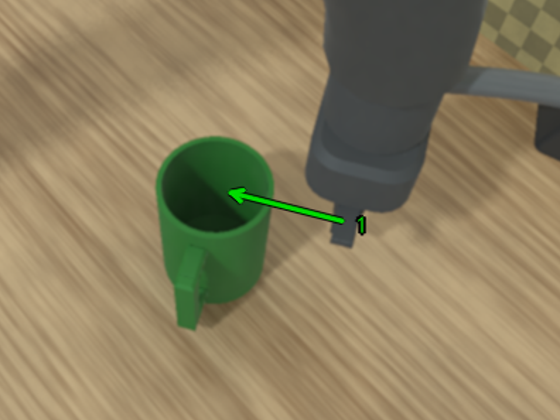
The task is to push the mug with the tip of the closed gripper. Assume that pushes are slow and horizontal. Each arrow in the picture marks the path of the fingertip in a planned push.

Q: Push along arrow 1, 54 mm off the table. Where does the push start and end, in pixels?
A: From (342, 220) to (231, 192)

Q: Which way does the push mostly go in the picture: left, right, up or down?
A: left

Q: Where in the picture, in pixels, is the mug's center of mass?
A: (211, 237)

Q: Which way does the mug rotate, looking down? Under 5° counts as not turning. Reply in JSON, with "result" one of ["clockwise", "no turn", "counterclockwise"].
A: {"result": "counterclockwise"}
